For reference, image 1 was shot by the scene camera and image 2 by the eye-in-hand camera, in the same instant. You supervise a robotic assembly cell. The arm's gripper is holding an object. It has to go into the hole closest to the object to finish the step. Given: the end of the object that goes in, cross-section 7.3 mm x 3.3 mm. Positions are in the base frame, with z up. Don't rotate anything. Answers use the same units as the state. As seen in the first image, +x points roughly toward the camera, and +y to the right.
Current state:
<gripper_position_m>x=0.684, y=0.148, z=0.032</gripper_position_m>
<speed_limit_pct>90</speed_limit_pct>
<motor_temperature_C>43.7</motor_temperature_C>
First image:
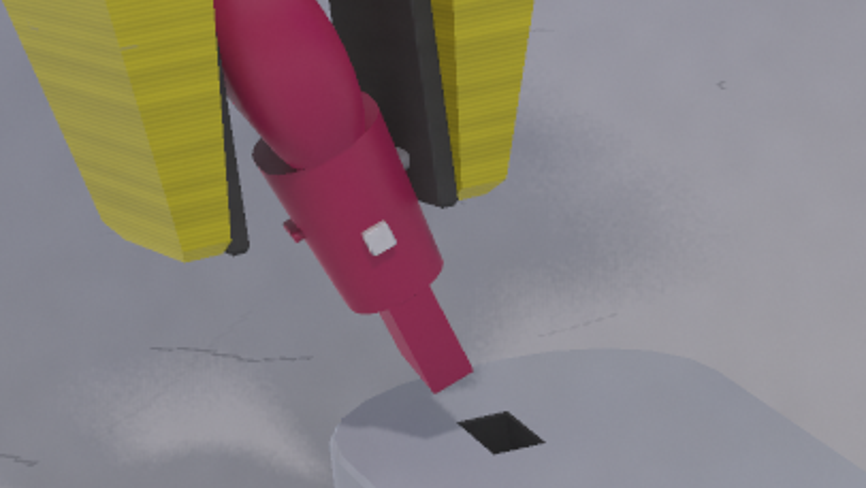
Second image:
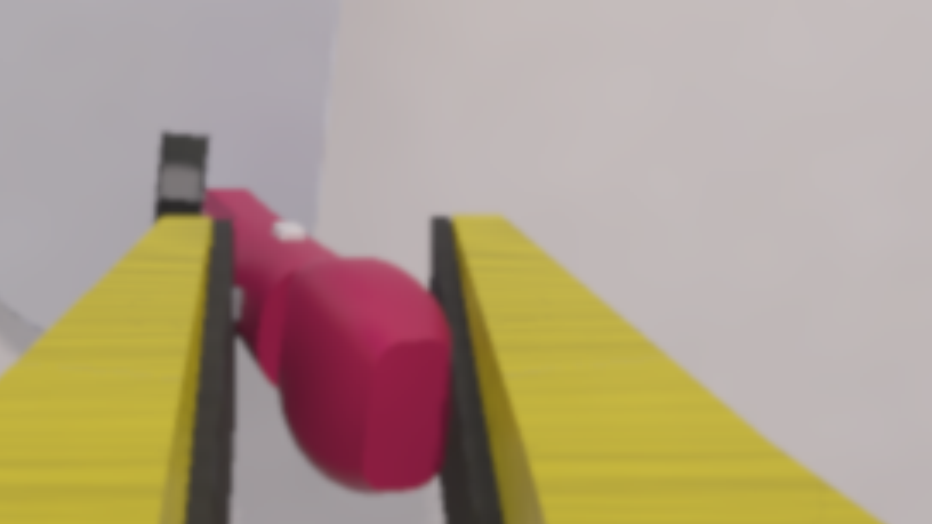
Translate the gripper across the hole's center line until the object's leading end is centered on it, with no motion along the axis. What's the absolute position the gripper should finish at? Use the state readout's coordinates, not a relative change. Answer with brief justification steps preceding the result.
Now at x=0.684, y=0.148, z=0.032
Move by x=0.000, y=0.004, z=0.000
x: 0.684 + 0.000 = 0.684
y: 0.148 + 0.004 = 0.152
z: 0.032 + 0.000 = 0.032
So: x=0.684, y=0.152, z=0.032
